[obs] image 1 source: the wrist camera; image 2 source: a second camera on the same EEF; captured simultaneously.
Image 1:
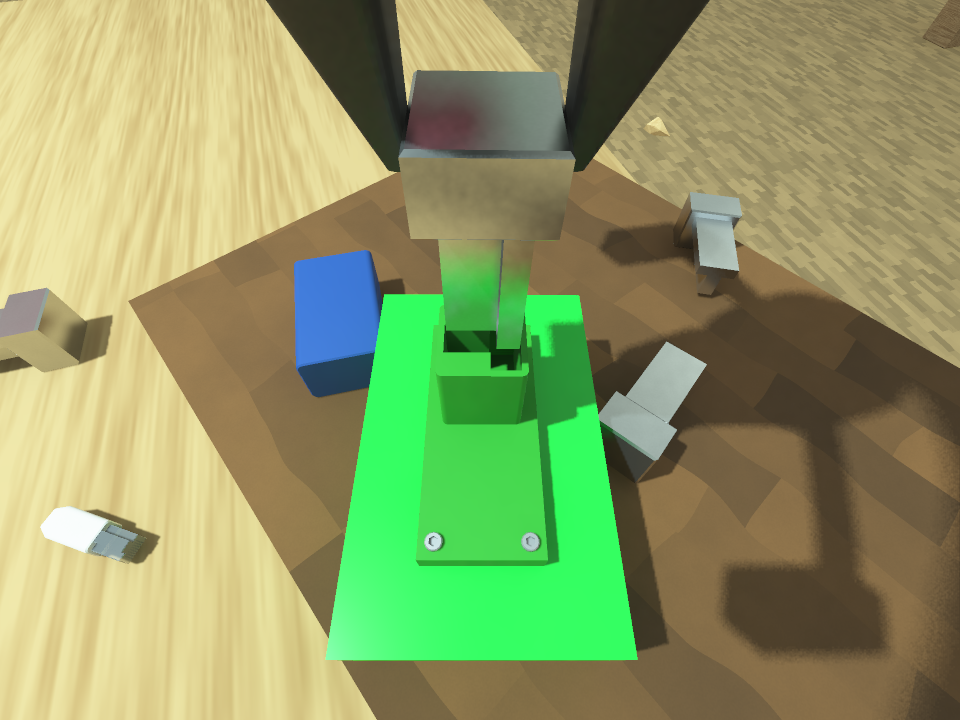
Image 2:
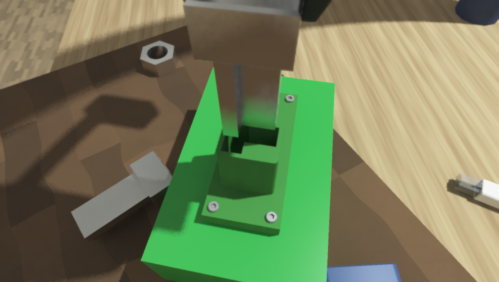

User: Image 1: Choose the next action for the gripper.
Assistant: It's lined up and straight, so push it straight in.

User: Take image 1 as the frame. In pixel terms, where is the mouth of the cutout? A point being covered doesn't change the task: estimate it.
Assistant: (482, 338)

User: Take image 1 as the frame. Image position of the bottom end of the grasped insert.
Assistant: (482, 319)

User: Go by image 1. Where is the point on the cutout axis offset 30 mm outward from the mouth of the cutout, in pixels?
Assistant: (482, 274)

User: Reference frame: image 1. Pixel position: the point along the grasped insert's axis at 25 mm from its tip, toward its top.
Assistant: (483, 261)

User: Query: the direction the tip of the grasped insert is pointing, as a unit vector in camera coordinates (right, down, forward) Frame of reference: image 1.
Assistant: [-0.01, 0.56, 0.83]

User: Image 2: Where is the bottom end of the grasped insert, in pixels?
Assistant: (252, 119)

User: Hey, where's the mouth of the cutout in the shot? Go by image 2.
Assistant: (252, 133)

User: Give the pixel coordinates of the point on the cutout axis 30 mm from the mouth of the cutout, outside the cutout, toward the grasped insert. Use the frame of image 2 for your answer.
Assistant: (252, 91)

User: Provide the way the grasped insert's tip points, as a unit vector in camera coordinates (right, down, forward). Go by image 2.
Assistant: [0.01, 0.56, 0.83]

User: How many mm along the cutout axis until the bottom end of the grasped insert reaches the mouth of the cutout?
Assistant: 11 mm

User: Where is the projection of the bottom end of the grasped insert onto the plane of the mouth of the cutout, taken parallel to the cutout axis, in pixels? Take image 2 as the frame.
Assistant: (252, 132)

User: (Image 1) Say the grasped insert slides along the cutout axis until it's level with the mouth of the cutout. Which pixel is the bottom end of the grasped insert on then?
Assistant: (482, 339)
